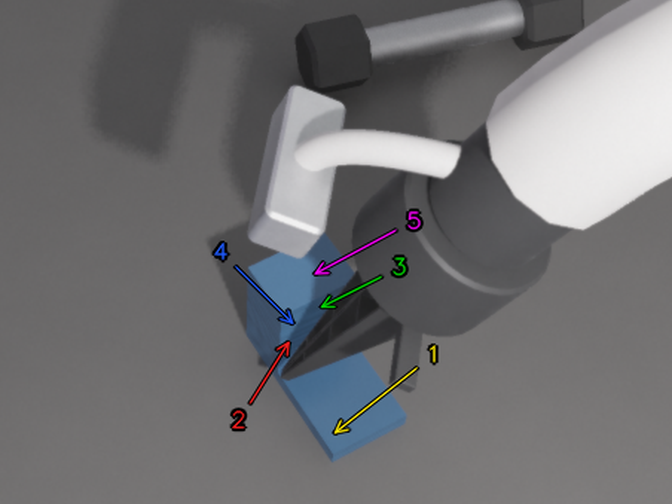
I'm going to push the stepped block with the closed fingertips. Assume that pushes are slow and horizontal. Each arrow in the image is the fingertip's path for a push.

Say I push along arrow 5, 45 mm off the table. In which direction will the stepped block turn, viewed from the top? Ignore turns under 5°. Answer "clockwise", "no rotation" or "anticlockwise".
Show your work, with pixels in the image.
The push goes from (395, 230) to (315, 273).
In the image, it goes mostly left.
The center of mass is at (308, 325). Projected to the push's height, it's at (309, 307).
The push's line passes above the center of mass.
Pushing left, above the center of mass, turns it counterclockwise.
Answer: anticlockwise
